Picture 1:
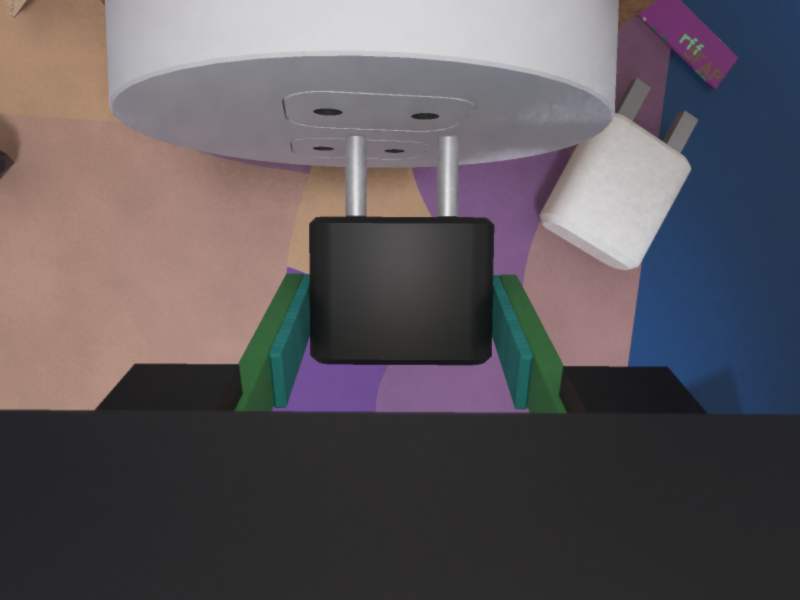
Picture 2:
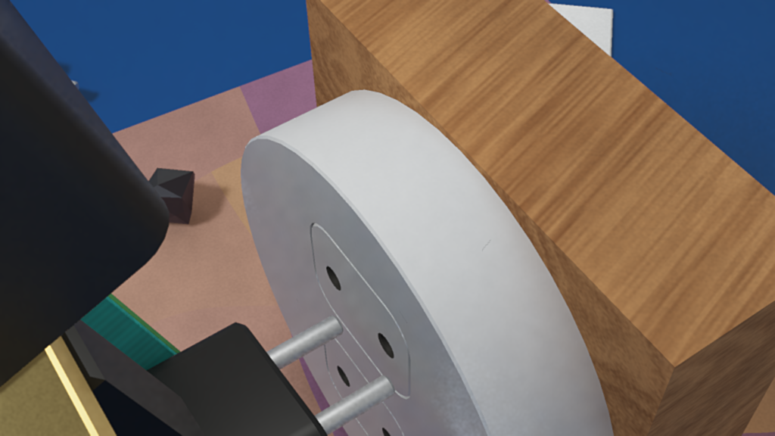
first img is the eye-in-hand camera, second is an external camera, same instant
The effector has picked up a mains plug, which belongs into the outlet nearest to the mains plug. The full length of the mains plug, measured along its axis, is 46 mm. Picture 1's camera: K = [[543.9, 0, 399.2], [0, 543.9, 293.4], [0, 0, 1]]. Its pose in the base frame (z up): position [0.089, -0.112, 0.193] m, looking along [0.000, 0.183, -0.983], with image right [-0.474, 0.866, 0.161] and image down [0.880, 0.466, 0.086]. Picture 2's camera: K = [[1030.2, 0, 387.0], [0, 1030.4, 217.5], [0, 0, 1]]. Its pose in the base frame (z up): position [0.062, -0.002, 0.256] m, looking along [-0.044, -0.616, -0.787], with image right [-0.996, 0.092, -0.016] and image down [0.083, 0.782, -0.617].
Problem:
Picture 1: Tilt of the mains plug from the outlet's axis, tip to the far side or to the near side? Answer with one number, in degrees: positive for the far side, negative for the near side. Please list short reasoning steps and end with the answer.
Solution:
If it were straight, the mains plug would be seen about 79° from end-on
It's seen about 79° from end-on
Its rear end leans 79 - 79 = 0°
Answer: 0
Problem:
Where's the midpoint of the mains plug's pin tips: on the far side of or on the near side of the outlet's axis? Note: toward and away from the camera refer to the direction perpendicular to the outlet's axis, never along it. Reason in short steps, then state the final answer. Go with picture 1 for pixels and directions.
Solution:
Picture 1: tip at (402, 135), outlet at (377, 114)
Picture 2: tip at (363, 352), outlet at (359, 311)
Let g be the gap along the axis, d the offset away from picture 1's camera, and s the offset to the right in picture 1
s ≈ 5.0 mm
In picture 1 it looks 4.1 mm out along the axis: 0.97 g + 0.23 d - 0.01 s = 4.1
In picture 2 it looks 7.6 mm across the axis (down is positive): 0.61 d + 0.79 s = 7.6
Solving: g = 2.9 mm, d = 6.0 mm
Answer: Far side
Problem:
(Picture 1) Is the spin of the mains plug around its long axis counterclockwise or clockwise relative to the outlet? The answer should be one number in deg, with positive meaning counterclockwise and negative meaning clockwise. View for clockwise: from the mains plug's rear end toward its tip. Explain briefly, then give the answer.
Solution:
Across its tip, its midline runs from (345, 135) to (458, 136)
Matched to the outlet, that would run from (345, 133) to (456, 137)
So it's rolled about 9° counterclockwise
Answer: 9
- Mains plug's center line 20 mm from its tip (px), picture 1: (401, 233)
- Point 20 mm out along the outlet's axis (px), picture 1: (377, 218)
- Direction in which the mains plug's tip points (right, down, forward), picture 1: [0.01, -1.00, -0.09]
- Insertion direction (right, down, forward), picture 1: [0.01, -1.00, -0.09]
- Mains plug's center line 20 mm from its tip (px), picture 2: (275, 404)
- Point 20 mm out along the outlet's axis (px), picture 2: (270, 361)
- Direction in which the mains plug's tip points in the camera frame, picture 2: [0.83, -0.44, 0.33]
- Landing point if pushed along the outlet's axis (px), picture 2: (375, 345)
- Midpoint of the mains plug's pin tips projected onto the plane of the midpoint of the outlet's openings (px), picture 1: (402, 121)
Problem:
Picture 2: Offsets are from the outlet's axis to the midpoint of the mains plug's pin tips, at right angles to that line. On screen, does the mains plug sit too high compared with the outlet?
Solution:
No
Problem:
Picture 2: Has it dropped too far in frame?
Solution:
Yes
